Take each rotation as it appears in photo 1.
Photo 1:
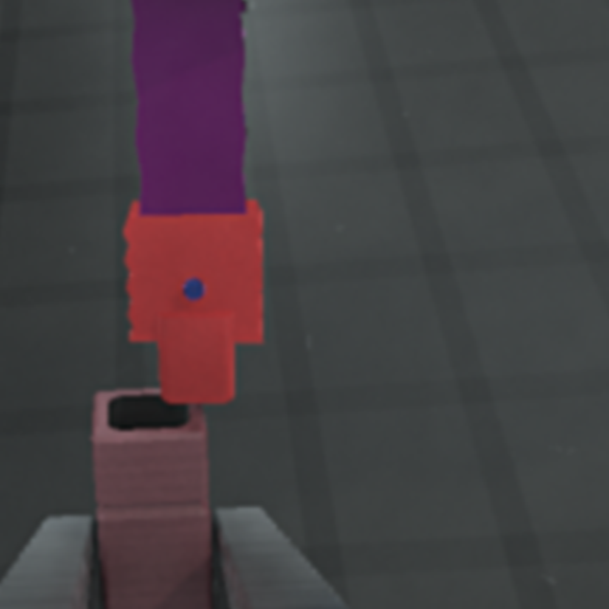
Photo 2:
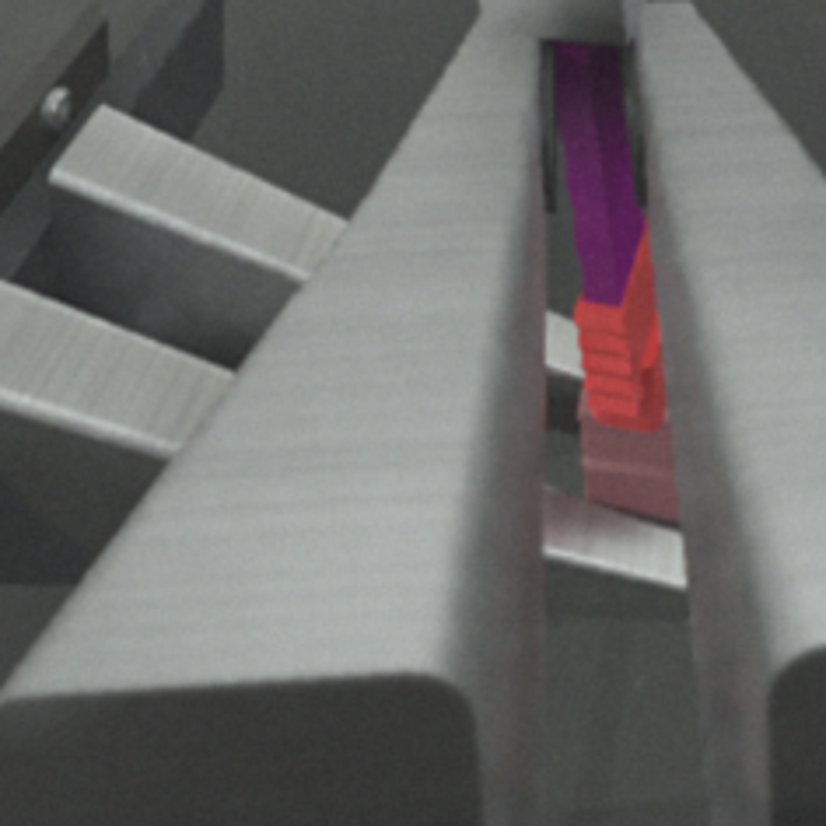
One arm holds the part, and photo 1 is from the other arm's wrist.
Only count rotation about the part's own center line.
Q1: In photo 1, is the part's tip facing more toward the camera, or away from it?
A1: Away
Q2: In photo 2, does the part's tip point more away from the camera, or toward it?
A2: Away
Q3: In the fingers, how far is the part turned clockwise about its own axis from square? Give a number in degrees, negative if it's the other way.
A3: 18
